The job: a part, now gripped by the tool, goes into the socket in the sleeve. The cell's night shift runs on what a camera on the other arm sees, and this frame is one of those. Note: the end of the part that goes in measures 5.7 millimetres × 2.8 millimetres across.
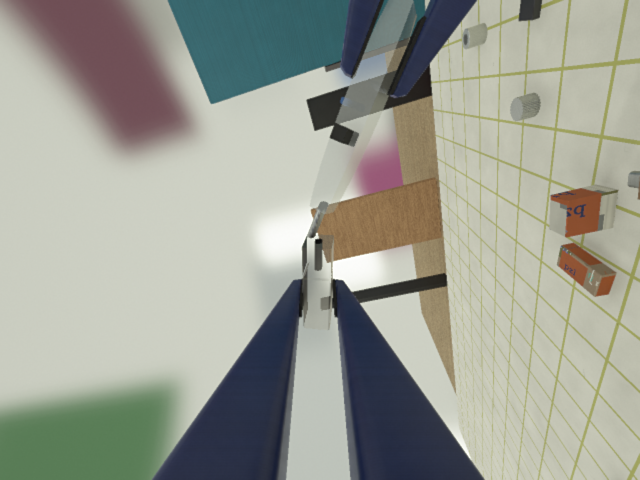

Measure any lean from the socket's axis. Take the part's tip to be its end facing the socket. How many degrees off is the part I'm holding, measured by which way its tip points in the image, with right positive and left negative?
-21°

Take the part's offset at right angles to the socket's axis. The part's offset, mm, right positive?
-3.5 mm

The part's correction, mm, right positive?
3.5 mm
